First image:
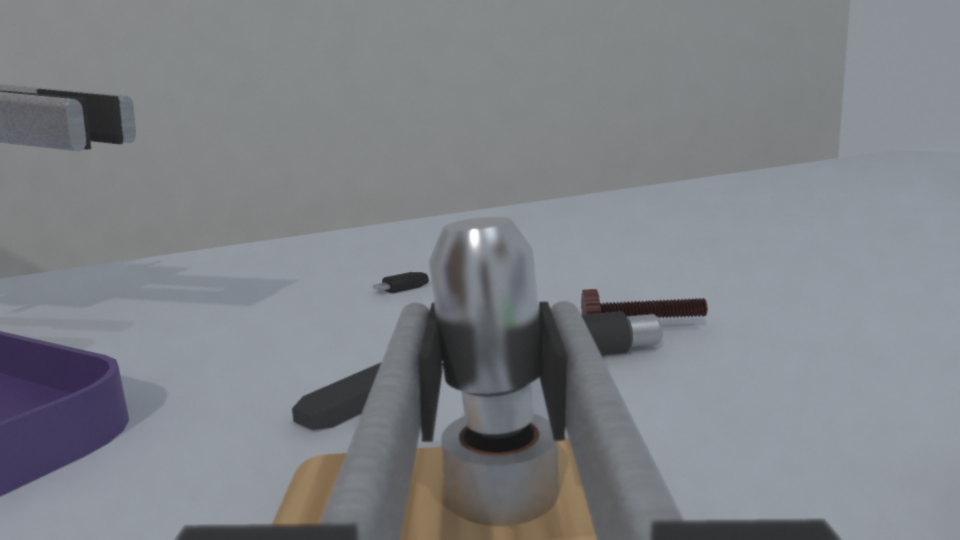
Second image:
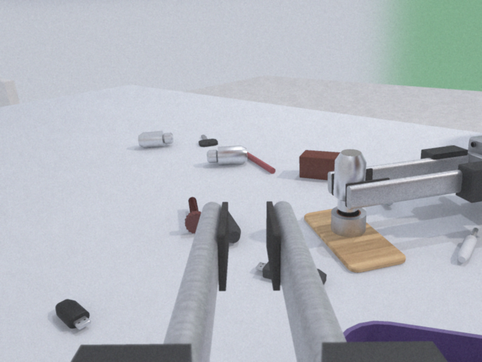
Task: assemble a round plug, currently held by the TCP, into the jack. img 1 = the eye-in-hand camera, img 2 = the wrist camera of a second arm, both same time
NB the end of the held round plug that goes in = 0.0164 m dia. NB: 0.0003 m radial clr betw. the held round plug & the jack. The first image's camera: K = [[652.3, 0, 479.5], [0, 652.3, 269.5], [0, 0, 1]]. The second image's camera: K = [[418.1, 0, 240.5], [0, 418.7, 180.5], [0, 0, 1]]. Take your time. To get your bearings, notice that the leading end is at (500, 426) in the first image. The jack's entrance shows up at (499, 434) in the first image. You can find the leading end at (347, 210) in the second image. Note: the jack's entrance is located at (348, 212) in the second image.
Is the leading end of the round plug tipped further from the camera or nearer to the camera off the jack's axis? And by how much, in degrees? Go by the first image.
0 degrees
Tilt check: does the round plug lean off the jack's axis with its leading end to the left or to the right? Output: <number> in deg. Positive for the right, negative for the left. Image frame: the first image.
+3
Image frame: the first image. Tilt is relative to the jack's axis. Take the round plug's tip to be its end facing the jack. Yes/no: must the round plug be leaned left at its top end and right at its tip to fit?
no
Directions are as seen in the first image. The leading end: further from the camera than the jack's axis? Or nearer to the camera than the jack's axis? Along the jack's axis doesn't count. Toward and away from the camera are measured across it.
Further
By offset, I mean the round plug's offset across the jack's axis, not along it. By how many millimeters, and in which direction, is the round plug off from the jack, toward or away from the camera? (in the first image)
0.8 mm away from the camera
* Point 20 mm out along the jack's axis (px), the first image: (494, 355)
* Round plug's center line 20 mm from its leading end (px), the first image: (491, 347)
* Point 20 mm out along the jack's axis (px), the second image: (349, 189)
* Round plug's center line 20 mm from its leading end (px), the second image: (349, 187)
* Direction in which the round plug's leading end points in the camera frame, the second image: [0.05, 0.91, 0.42]
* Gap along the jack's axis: 1.8 mm
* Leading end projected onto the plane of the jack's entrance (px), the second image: (347, 212)
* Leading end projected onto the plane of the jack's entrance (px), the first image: (500, 433)
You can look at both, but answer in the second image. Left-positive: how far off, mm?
0.9 mm
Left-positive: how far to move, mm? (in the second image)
-0.9 mm
